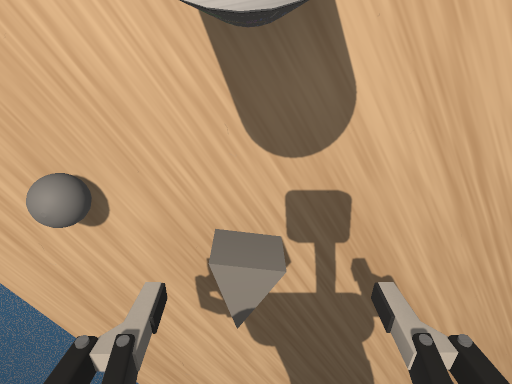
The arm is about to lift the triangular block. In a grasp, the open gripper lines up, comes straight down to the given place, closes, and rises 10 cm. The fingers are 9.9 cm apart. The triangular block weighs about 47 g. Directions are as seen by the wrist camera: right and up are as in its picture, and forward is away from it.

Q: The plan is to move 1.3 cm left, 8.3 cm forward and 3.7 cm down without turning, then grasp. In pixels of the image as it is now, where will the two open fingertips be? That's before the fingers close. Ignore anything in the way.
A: [182, 302] and [312, 302]

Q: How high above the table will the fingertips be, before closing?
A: 1.8 cm

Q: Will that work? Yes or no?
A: Yes
